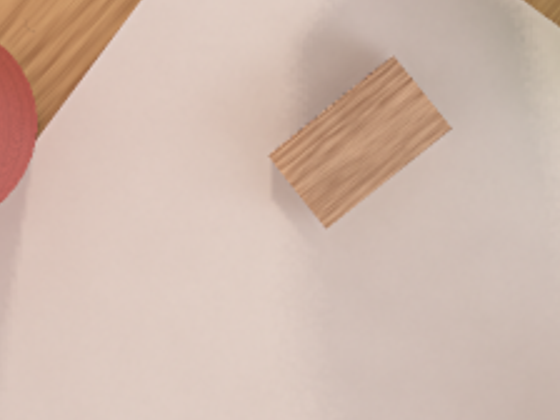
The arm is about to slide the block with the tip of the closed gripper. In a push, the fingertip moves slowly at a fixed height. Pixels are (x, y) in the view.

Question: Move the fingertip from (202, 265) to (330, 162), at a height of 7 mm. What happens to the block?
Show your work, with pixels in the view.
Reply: In the view, it goes mostly right.
The center of mass is at (359, 141).
The push's line passes through the center of mass.
Pushing right, through the center of mass, slides it with almost no turn.
Answer: It slides along with almost no turn.
